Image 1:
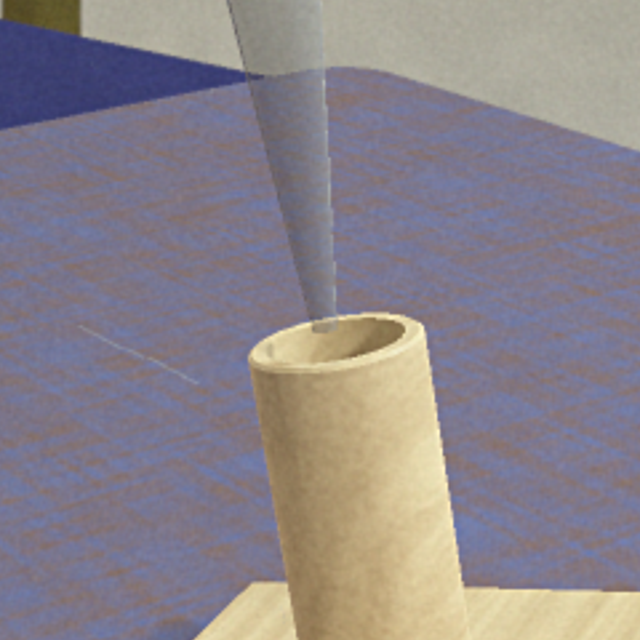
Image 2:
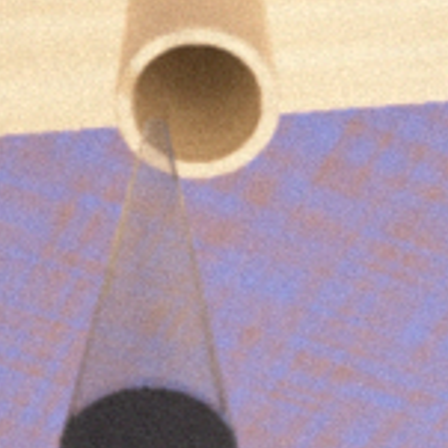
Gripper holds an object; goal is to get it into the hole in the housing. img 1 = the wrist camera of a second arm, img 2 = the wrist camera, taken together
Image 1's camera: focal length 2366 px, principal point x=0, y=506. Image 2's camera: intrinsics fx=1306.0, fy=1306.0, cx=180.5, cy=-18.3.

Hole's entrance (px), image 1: x=335, y=340
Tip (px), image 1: x=325, y=330
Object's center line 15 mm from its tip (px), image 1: x=301, y=177
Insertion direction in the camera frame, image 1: [0.20, 0.92, 0.32]
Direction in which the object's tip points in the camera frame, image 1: [0.19, 0.93, 0.31]
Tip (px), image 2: x=156, y=128
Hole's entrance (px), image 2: x=196, y=104
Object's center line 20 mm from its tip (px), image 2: x=153, y=226
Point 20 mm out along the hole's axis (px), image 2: x=196, y=197
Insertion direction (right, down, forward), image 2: [0.01, -0.33, 0.95]
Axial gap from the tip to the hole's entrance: 0.0025 m
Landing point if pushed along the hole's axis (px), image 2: x=156, y=117
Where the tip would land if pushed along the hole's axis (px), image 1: x=329, y=354
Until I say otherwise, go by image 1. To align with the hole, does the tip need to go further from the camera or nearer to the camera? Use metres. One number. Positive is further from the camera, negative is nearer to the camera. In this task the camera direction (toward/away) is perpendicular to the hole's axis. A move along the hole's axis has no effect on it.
0.0044
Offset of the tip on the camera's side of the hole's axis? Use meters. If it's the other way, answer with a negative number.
0.0044
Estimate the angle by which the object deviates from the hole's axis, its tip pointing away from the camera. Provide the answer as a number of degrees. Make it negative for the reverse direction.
-1
